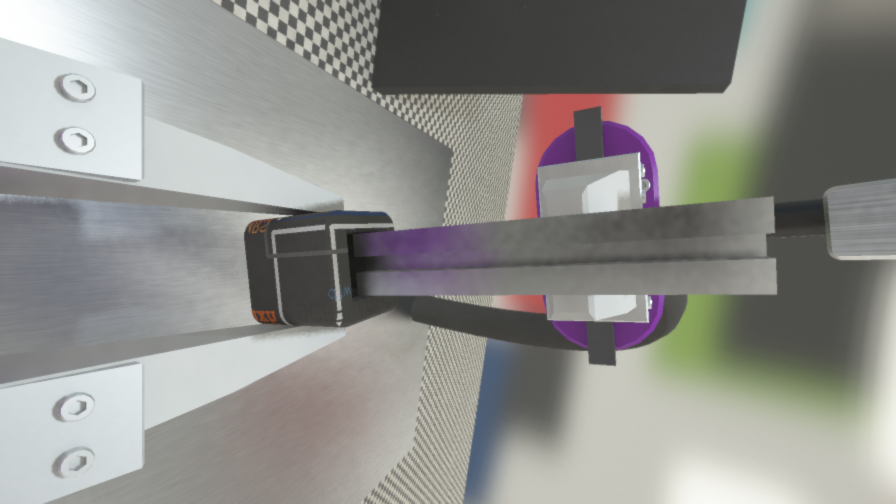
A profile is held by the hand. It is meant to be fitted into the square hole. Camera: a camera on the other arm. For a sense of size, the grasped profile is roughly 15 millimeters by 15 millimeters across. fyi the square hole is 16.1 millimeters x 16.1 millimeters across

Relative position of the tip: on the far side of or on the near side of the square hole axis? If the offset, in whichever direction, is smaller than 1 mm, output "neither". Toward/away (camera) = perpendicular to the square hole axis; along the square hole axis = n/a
neither
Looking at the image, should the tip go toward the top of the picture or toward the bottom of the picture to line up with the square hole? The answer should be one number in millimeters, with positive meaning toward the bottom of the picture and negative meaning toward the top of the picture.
0.0
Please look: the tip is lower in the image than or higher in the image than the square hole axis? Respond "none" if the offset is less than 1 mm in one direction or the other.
none
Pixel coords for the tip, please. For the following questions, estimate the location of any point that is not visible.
(373, 262)
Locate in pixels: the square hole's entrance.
(371, 262)
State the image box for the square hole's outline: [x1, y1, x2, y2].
[348, 230, 390, 298]
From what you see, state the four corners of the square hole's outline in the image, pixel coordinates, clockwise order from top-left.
(348, 232), (386, 230), (390, 287), (354, 298)
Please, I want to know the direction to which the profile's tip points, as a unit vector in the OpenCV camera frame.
[-0.90, 0.05, 0.43]
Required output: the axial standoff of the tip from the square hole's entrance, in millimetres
0.7
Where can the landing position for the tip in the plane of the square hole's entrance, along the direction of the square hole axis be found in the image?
(371, 262)
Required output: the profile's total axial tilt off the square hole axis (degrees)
0
